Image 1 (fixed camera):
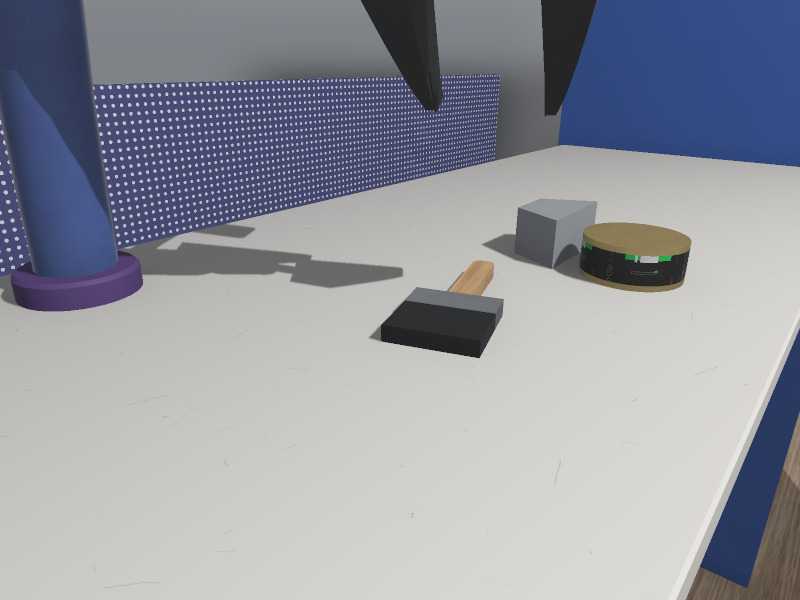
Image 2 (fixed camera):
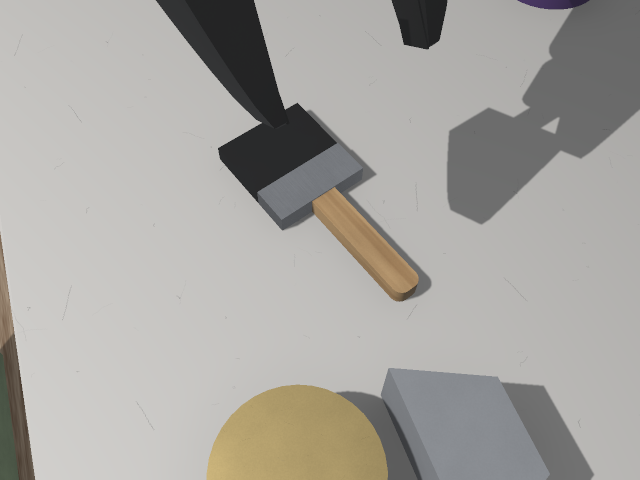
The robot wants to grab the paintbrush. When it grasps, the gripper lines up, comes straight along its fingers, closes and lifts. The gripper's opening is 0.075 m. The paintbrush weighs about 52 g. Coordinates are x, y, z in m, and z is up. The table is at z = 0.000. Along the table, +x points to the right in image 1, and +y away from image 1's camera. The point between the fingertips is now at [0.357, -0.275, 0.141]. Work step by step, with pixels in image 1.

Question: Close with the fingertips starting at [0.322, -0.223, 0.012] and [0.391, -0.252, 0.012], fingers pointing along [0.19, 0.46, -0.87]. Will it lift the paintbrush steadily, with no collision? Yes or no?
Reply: Open fingertips: [431, 262] and [519, 274]
Their height above the table: 0.012 m
Way in: clear.
The fingers overlap it by 0.006 m from their tips.
Width at the pads: 0.018 m
Once gripped, the pads press on it about 5° from head-on.
Weight: about 52 g
Center of mass: [454, 307]
The pads can hold that.
Answer: Yes
